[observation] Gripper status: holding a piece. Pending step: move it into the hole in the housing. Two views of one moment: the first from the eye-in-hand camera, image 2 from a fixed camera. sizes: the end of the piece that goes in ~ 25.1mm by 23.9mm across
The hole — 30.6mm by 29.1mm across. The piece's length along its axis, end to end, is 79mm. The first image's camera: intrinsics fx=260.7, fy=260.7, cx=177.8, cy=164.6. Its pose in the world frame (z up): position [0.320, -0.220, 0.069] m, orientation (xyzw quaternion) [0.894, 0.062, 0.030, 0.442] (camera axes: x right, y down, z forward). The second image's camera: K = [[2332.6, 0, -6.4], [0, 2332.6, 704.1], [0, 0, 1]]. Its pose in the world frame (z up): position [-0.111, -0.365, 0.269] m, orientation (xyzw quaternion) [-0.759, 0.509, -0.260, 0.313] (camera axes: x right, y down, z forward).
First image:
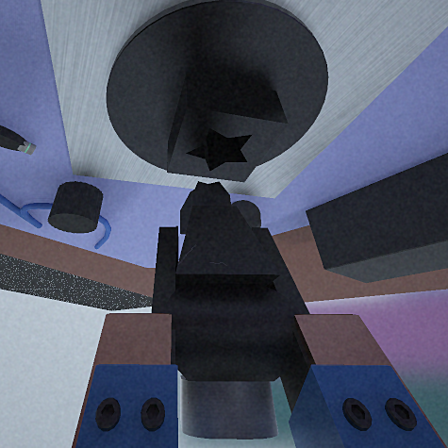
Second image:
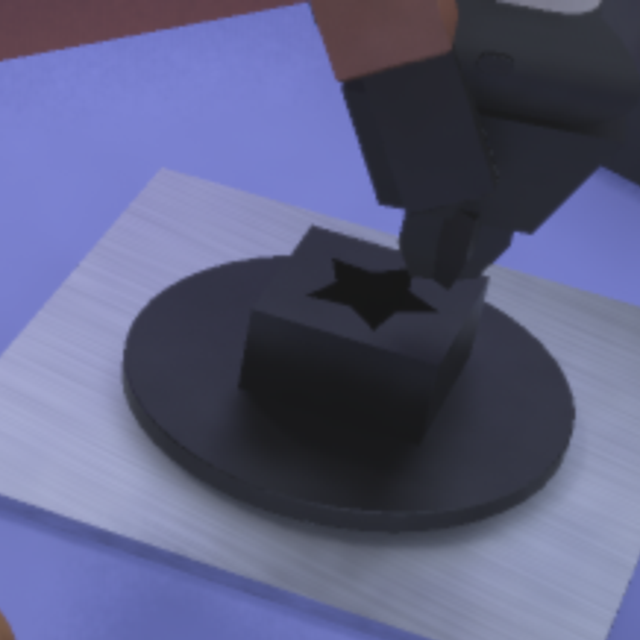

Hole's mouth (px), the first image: (220, 151)
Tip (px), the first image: (207, 188)
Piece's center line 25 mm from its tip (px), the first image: (210, 241)
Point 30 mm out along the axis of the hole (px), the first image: (228, 210)
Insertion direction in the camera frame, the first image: [0.00, -0.79, 0.61]
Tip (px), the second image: (440, 271)
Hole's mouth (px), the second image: (372, 292)
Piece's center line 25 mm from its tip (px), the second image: (465, 170)
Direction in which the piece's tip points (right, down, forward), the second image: [-0.09, 0.74, 0.67]
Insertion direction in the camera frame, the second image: [-0.08, 0.74, 0.67]
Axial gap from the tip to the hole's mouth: 11.8 mm
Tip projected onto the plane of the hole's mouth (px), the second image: (430, 316)
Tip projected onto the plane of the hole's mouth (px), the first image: (205, 168)
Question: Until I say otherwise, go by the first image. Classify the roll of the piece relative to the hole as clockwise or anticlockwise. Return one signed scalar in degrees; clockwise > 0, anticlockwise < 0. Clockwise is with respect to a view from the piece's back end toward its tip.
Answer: -11
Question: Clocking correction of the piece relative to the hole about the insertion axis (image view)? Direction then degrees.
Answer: CW 11 deg
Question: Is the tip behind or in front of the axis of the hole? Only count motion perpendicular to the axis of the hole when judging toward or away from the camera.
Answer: Behind
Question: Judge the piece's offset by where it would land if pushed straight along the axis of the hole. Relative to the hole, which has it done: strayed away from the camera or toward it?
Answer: away
